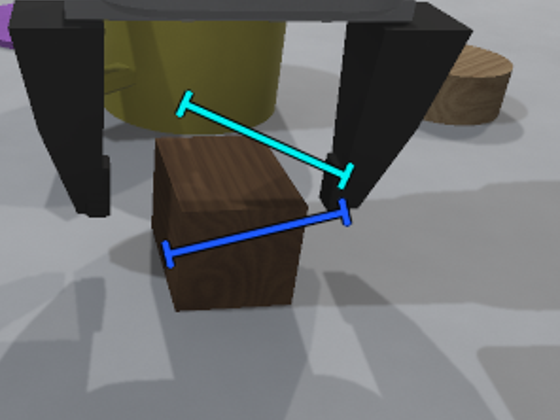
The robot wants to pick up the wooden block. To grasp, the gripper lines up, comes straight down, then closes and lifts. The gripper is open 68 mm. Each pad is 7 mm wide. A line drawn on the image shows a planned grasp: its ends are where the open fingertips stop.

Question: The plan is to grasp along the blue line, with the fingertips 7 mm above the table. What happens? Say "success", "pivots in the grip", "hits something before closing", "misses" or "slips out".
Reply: hits something before closing
